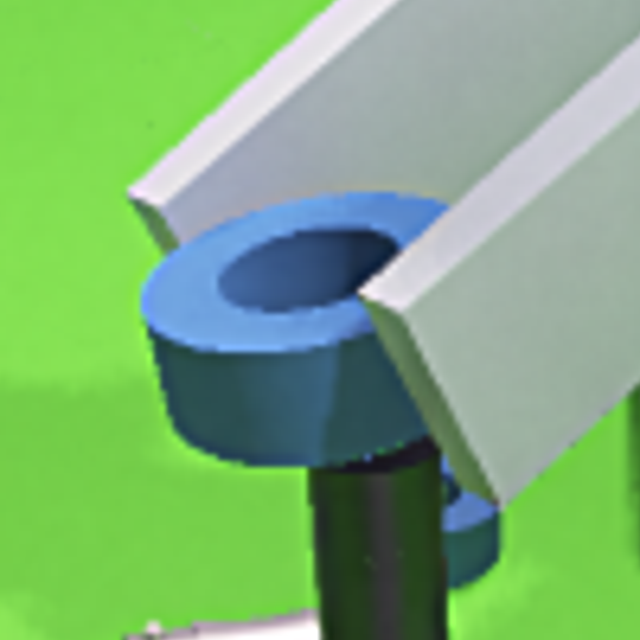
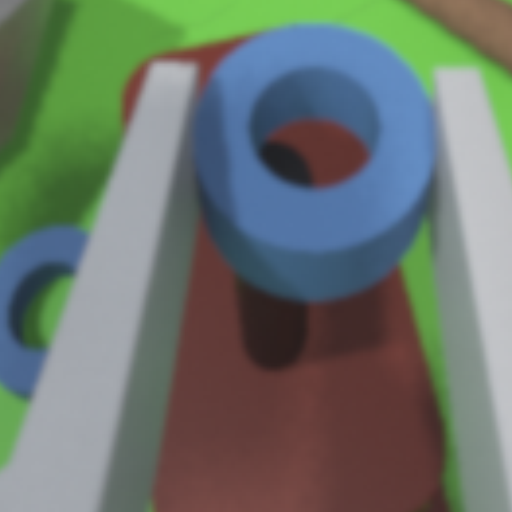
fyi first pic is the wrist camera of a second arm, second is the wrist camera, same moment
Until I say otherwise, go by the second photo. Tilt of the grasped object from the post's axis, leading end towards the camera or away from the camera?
Towards

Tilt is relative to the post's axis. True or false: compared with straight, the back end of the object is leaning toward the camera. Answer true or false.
false

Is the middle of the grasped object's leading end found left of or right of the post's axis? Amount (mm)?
Right, 5.7 mm

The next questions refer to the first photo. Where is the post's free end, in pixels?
(372, 445)

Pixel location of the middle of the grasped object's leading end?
(332, 382)

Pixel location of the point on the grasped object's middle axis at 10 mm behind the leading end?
(311, 278)

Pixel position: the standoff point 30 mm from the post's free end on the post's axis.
(351, 98)

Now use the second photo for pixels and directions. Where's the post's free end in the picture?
(268, 186)

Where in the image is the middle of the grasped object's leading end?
(313, 175)

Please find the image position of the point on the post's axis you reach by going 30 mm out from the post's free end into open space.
(264, 72)

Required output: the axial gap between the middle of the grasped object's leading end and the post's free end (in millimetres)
4.1 mm

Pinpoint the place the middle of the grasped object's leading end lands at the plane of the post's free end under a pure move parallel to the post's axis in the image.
(313, 188)

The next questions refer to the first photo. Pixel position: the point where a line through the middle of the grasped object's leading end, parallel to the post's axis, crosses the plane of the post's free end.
(335, 425)

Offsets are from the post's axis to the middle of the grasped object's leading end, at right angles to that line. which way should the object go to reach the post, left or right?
right

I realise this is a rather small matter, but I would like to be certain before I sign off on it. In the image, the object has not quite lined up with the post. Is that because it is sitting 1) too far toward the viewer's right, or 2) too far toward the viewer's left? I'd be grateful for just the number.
2
